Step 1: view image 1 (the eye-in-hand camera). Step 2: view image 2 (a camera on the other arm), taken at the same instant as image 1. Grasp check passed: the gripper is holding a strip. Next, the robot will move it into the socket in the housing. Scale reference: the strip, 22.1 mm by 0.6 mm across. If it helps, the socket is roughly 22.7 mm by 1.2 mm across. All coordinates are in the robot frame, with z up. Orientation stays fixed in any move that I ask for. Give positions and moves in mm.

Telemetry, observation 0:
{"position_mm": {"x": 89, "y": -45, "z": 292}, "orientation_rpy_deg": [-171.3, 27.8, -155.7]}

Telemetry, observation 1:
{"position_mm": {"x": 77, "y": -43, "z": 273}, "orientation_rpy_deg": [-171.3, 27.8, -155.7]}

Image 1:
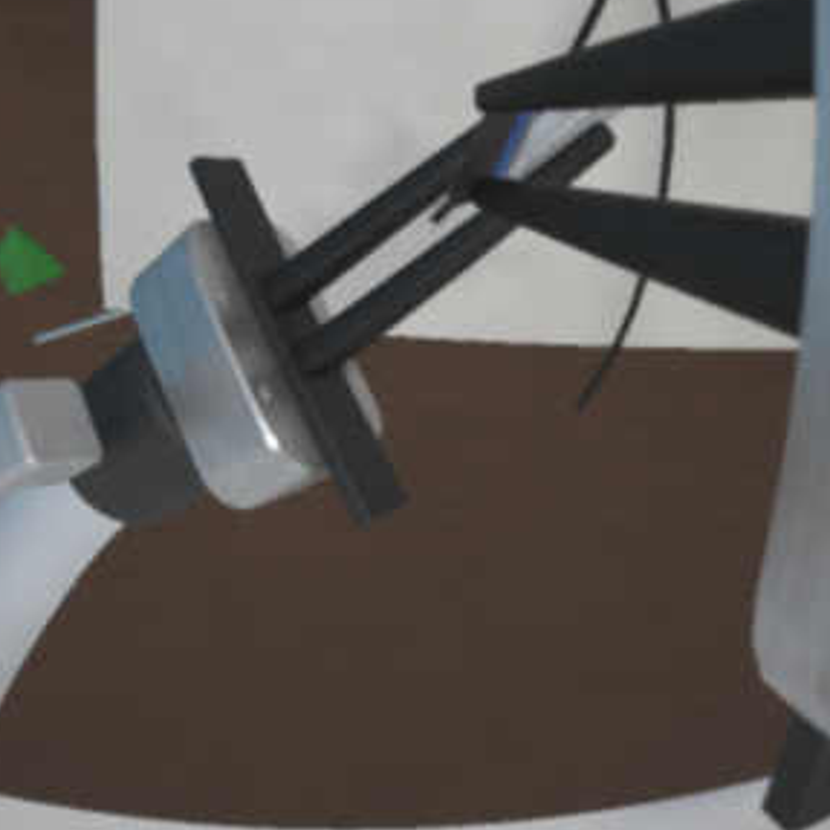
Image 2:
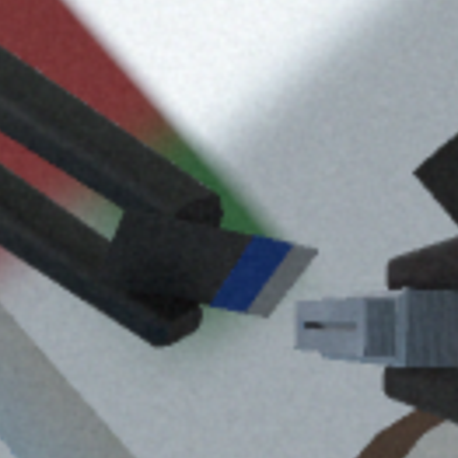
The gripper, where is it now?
{"x": 77, "y": -43, "z": 273}

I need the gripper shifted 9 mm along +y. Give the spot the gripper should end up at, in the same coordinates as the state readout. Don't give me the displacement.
{"x": 77, "y": -34, "z": 273}
